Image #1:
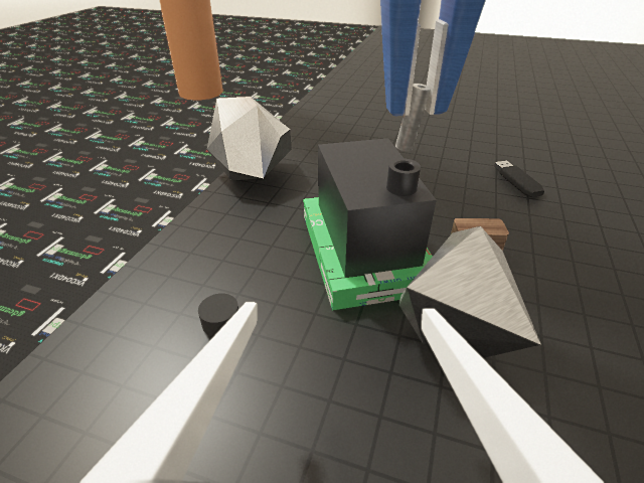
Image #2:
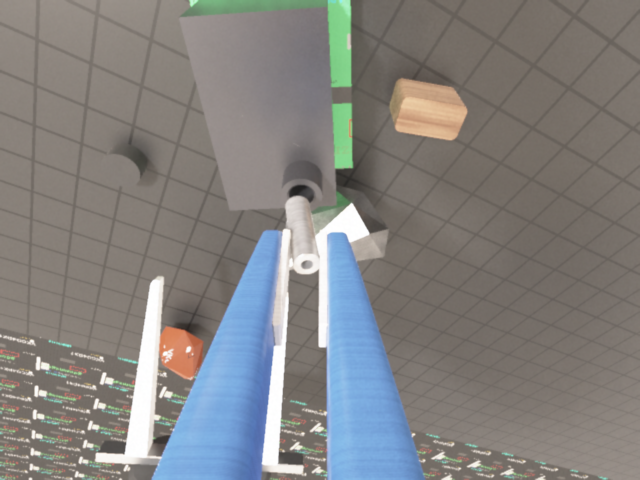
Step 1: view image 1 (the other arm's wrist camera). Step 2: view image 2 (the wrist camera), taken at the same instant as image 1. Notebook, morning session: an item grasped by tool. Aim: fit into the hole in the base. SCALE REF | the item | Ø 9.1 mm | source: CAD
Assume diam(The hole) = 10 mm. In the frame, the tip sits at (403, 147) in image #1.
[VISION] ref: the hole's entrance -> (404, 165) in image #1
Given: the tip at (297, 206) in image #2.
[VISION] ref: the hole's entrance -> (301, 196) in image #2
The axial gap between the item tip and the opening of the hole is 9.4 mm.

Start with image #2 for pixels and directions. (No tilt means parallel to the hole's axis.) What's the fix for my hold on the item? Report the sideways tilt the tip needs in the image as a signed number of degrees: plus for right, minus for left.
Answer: 8°

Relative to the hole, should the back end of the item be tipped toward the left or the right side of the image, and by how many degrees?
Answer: Toward the left side, 8 degrees

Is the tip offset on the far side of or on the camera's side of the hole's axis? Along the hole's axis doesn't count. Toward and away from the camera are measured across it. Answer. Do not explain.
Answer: camera's side
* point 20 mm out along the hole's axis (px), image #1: (409, 129)
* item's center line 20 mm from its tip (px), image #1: (414, 109)
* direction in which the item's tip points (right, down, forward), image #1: [-0.15, 0.78, 0.61]
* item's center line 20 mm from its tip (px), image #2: (303, 241)
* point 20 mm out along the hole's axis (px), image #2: (299, 228)
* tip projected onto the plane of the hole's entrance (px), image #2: (298, 191)
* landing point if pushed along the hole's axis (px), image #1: (401, 163)

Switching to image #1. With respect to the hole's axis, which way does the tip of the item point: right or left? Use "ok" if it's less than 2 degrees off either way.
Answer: left
